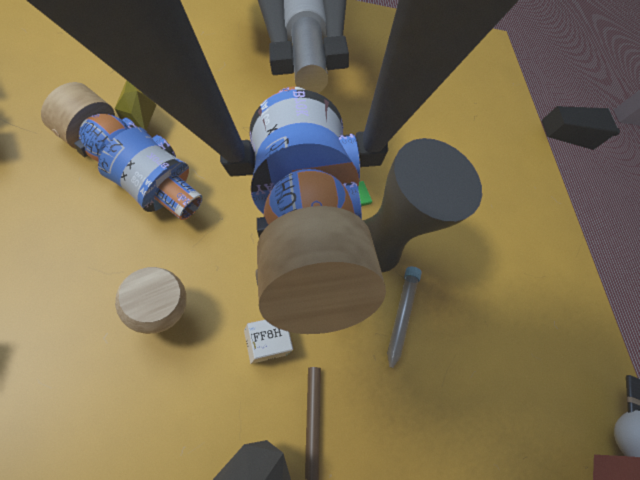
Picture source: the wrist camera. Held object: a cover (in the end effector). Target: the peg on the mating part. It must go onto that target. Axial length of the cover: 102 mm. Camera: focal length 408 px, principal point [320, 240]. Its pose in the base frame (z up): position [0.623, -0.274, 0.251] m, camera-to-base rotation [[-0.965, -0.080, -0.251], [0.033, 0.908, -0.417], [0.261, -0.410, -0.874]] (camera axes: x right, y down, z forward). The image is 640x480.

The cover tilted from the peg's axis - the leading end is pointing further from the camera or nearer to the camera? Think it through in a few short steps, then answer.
If it were straight, the cover would be seen about 38° from end-on
It's seen about 30° from end-on
Its rear end leans 38 - 30 = 8° nearer to the camera, so its leading end points further from the camera
Answer: Further
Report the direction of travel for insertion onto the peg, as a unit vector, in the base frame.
[0.00, -0.99, -0.17]
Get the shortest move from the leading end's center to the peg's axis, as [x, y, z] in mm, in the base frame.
[-8.9, -0.5, 3.2]
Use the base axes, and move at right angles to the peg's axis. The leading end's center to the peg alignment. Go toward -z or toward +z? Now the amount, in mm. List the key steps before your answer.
Move to the right ≈ 9.5 mm, along [-0.96, -0.05, 0.28]
Move further from the camera ≈ -0.5 mm, along [-0.29, 0.16, -0.94]
z: 9.5 × 0.28 + -0.5 × -0.94 = 3.1 mm
Answer: 3.1 mm +z
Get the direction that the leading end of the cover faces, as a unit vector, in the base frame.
[0.02, -0.95, -0.30]
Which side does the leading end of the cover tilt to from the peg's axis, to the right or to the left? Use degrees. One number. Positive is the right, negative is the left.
-3
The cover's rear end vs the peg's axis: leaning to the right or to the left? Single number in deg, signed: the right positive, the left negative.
+3
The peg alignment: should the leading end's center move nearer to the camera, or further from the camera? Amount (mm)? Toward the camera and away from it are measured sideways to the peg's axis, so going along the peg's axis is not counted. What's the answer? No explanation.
0.5 mm nearer
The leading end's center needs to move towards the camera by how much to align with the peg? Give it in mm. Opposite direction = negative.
+0.5
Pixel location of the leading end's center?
[292, 107]
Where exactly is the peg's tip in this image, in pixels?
[311, 79]
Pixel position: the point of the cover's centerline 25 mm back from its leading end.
[297, 140]
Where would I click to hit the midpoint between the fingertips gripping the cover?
[305, 160]
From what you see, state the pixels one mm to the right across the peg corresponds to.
2.1
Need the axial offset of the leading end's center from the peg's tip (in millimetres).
17.9
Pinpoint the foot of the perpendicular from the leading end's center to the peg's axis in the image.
[314, 104]
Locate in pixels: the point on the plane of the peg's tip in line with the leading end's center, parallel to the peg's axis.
[291, 82]
